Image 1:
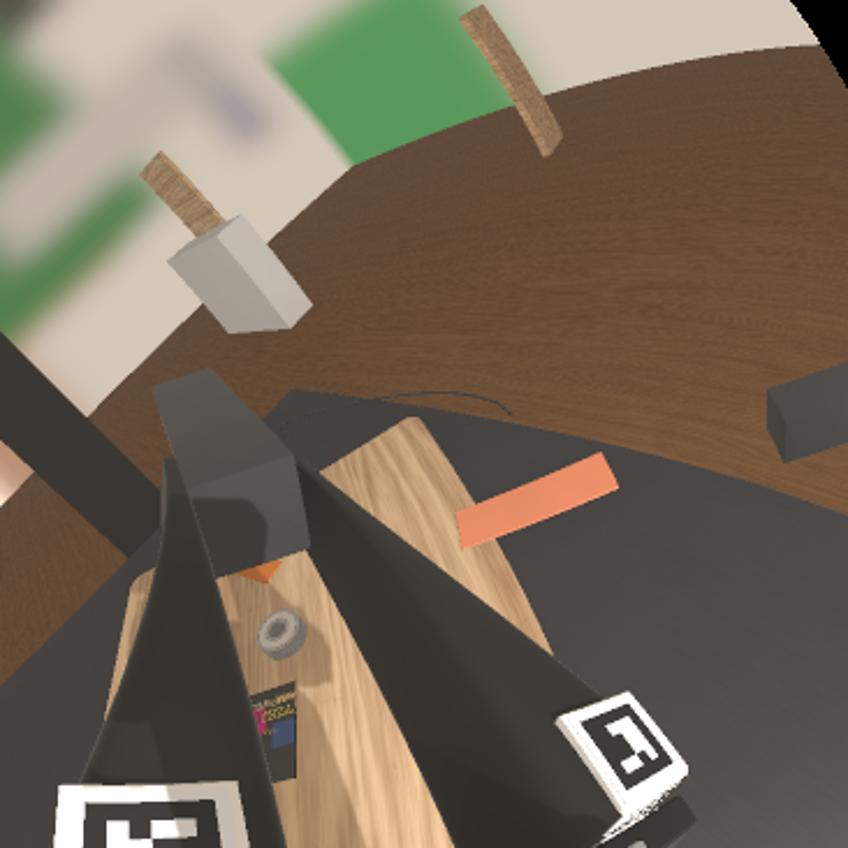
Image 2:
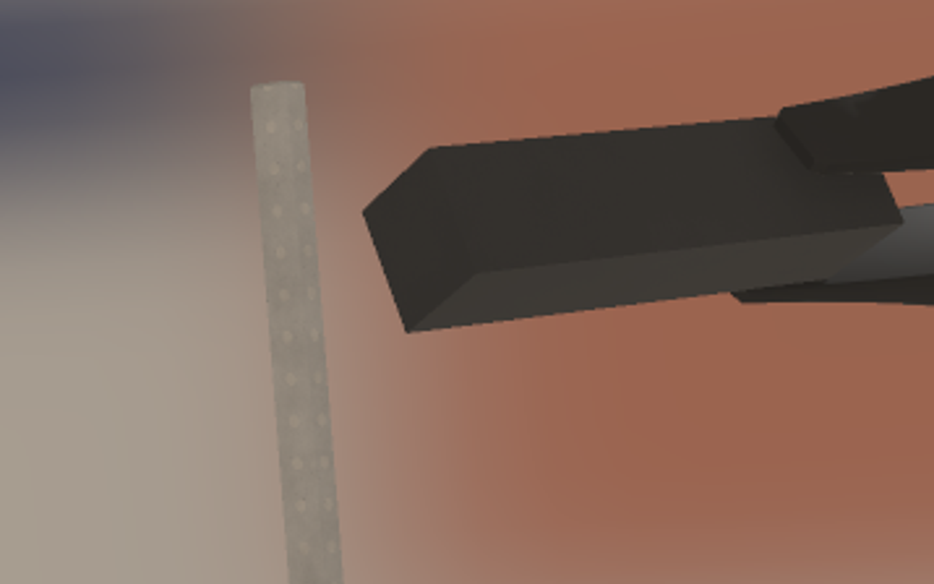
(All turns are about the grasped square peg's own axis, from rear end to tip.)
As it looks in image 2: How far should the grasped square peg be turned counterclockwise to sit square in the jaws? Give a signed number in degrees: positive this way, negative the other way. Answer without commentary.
+19
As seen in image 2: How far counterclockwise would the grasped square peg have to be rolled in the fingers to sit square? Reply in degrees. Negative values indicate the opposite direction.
+19
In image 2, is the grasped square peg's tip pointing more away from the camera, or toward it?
toward
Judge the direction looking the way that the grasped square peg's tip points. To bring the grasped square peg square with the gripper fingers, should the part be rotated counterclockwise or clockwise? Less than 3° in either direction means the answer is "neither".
clockwise
